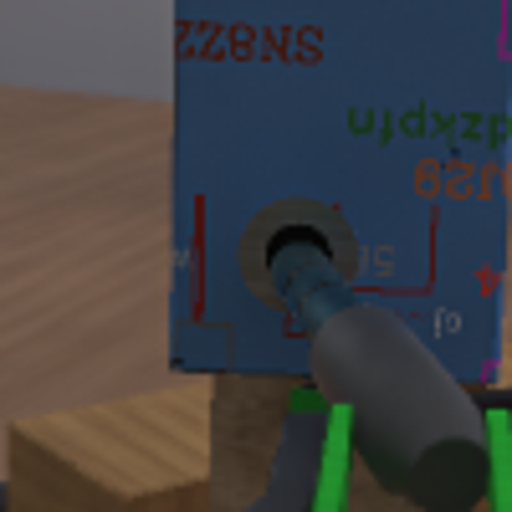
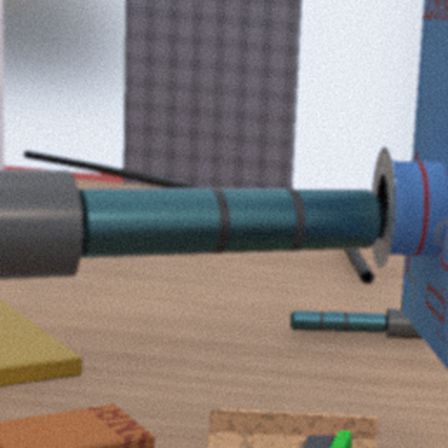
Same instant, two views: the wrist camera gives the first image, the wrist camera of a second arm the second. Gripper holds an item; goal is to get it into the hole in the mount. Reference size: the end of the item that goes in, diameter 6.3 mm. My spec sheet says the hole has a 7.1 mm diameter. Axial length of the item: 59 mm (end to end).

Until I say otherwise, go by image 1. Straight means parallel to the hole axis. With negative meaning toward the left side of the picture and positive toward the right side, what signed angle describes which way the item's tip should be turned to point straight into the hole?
+15°

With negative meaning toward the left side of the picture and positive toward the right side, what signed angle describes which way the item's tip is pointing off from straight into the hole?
-15°

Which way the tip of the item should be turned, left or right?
It should be turned to the right.

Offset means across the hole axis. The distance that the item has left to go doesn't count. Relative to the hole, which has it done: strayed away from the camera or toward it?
away
